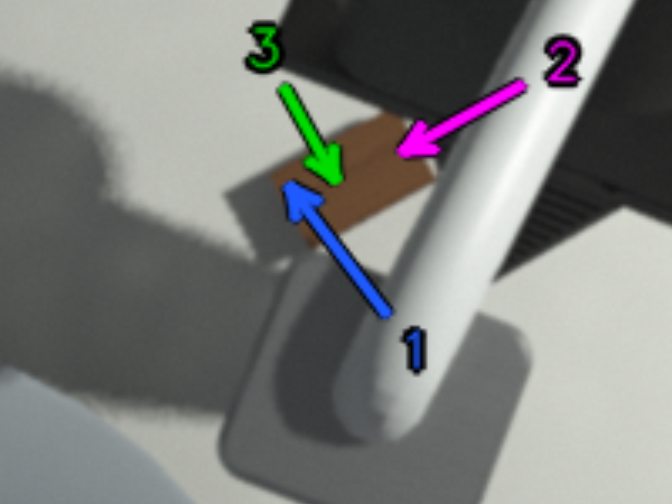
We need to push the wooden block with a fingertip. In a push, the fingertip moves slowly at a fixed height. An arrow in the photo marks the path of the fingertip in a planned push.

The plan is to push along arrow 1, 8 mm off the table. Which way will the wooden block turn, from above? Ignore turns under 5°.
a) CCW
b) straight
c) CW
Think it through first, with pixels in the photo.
The push goes from [385, 312] to [290, 187].
In the photo, it goes mostly up.
The center of mass is at [353, 178].
The push's line passes left of the center of mass.
Pushing up, left of the center of mass, turns it clockwise.
Answer: c
